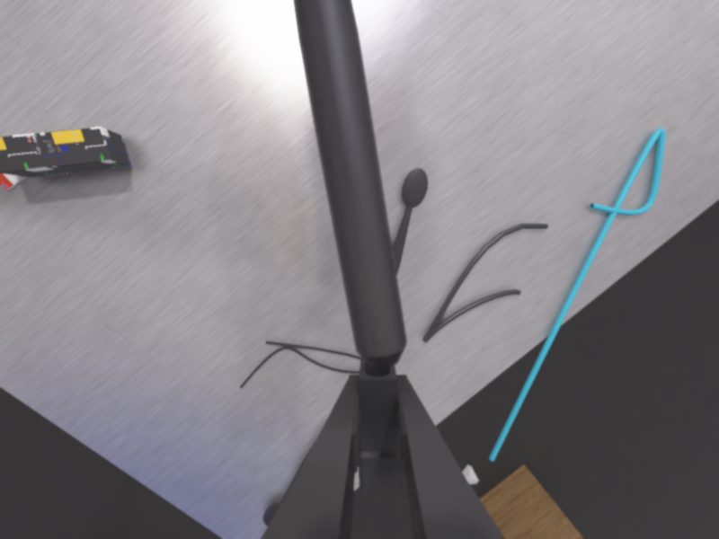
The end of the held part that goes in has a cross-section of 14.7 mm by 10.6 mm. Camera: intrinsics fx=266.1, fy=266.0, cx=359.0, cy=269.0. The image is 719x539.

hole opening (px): [377, 367]
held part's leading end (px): [384, 357]
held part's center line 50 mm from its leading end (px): [341, 109]
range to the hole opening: 13.6 cm
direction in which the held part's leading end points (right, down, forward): [0.17, 0.98, 0.14]
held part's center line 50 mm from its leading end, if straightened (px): [378, 103]
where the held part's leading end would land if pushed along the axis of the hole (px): [387, 510]
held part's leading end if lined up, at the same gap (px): [375, 288]
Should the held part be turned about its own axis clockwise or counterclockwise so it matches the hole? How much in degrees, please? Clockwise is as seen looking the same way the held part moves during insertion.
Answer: counterclockwise, 2°
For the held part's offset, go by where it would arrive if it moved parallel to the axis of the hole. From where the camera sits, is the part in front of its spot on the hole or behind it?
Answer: in front
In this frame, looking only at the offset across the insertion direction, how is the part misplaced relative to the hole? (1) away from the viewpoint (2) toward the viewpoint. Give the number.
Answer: 2
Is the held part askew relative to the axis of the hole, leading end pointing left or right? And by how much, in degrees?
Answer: right, 8°
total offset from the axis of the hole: 65 mm
